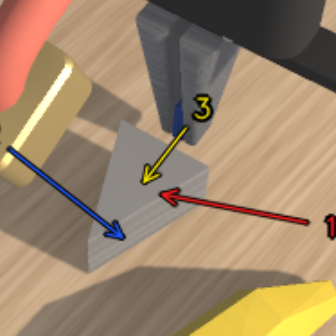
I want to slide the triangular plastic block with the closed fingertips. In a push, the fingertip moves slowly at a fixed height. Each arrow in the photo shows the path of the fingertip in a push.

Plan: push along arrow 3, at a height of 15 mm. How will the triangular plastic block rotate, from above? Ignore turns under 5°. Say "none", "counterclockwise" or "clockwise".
none
